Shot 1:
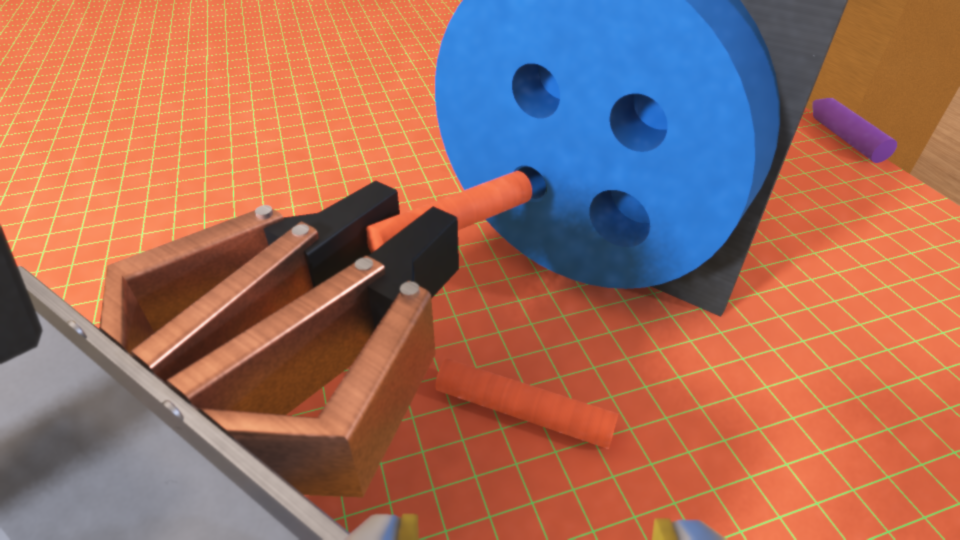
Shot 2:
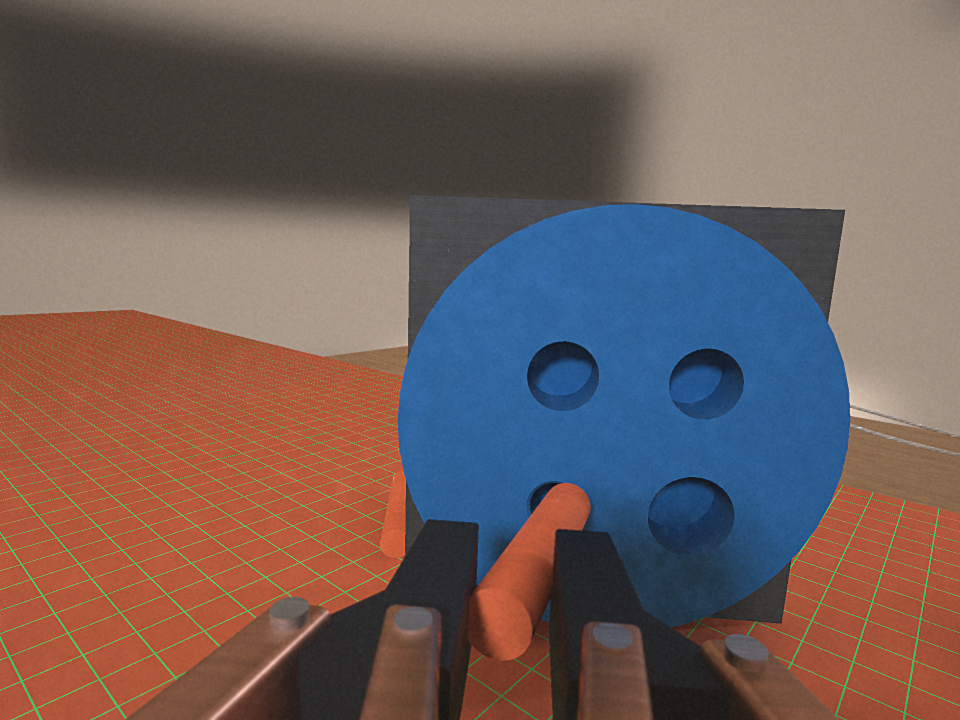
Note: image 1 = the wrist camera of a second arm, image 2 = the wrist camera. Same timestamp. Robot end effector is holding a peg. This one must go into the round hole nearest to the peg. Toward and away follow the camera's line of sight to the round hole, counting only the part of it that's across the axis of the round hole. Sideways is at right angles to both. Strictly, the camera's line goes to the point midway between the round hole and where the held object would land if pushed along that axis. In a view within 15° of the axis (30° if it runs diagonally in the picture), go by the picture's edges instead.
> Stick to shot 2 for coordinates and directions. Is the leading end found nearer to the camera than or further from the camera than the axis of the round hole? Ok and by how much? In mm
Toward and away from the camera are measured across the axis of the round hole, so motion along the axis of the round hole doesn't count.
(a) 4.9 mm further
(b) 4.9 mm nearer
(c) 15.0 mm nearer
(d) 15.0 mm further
b

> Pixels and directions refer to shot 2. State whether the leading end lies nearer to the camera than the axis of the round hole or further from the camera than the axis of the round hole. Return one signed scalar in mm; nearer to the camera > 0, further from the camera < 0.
+4.9

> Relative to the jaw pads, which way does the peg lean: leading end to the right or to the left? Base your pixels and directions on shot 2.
Right

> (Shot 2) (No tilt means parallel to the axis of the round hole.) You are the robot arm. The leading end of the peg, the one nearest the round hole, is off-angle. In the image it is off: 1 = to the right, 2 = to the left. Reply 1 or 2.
1

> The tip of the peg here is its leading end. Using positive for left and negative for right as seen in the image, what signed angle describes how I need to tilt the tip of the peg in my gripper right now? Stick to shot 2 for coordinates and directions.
13°

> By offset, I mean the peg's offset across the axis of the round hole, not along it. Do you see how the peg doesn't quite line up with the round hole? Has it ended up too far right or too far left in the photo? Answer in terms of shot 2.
It's ended up too far right.

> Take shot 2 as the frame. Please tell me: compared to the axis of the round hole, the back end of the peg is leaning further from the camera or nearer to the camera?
Nearer

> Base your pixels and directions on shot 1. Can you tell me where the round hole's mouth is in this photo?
(529, 184)

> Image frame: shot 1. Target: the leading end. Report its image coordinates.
(520, 186)

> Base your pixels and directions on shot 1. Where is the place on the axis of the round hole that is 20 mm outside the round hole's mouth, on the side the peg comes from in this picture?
(497, 211)

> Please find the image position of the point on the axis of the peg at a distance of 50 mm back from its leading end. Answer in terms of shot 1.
(397, 235)

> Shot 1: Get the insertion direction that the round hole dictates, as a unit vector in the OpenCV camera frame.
[0.59, -0.55, 0.60]

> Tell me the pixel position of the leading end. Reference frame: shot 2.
(567, 505)

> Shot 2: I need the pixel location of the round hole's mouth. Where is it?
(554, 507)

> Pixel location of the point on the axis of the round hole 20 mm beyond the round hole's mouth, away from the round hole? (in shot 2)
(557, 544)

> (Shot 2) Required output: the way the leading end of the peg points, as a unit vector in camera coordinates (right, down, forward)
[0.32, -0.08, 0.94]

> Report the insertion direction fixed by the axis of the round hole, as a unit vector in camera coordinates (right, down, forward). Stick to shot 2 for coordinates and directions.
[0.08, -0.19, 0.98]

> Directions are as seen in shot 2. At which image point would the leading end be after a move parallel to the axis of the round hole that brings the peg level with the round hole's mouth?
(565, 488)

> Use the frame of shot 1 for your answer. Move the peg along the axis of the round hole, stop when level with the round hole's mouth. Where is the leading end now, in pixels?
(536, 173)
